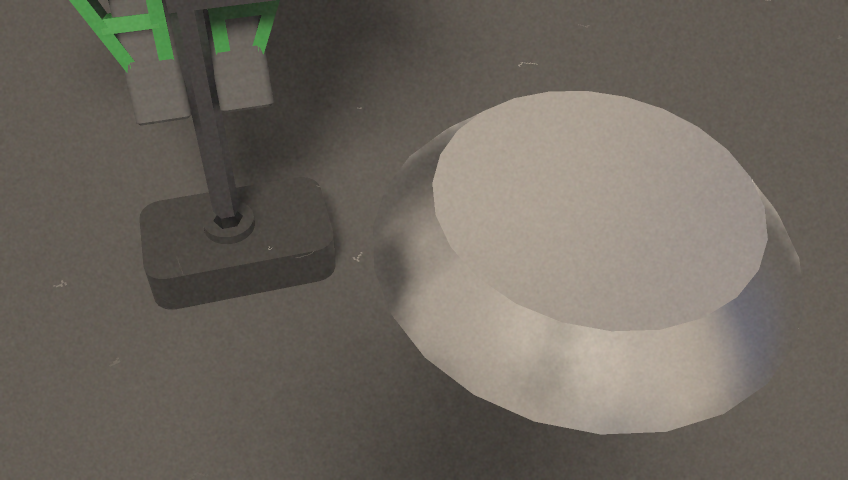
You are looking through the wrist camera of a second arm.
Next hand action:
It's lined up and straight, so push it straight in.
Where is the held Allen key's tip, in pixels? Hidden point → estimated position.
(226, 210)
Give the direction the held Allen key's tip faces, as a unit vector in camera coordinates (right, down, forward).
[-0.04, 0.67, 0.75]
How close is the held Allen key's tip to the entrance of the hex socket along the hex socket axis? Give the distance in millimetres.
2.7 mm
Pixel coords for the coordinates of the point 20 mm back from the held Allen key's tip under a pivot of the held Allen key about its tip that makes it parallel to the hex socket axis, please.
(211, 137)
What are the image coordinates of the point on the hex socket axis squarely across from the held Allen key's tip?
(226, 209)
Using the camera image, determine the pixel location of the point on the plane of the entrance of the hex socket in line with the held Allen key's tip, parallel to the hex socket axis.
(228, 219)
